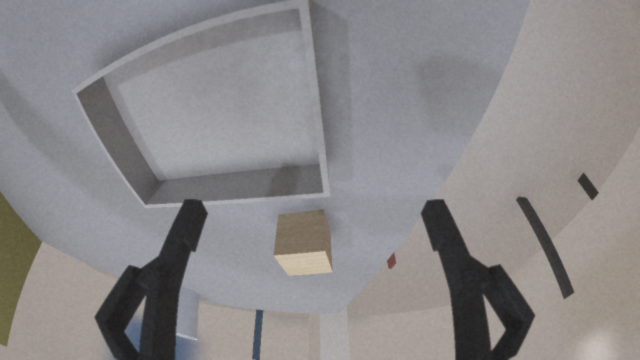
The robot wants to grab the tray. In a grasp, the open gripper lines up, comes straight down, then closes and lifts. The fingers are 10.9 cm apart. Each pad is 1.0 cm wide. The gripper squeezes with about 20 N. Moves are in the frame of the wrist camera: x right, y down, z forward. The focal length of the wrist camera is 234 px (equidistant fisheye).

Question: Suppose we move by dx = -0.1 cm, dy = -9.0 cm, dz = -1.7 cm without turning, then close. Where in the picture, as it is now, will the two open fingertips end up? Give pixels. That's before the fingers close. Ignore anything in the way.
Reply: (203, 26) and (421, 27)

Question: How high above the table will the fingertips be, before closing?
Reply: 2.1 cm

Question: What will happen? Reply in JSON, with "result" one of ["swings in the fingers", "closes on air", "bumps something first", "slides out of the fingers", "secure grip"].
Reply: {"result": "bumps something first"}
